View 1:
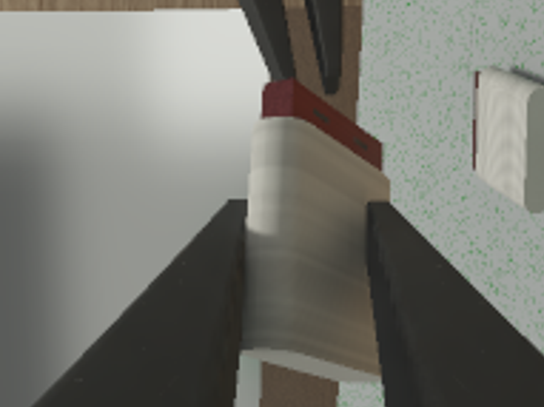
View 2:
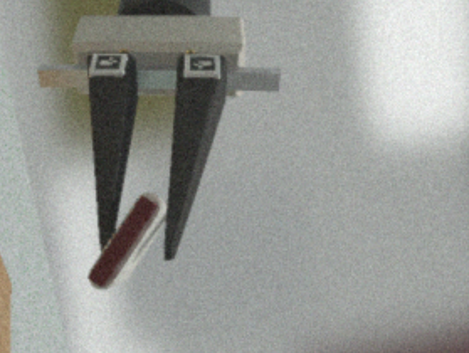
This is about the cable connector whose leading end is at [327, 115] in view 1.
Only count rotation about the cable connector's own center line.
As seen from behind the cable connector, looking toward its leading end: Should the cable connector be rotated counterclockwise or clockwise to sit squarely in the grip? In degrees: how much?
clockwise, 31°
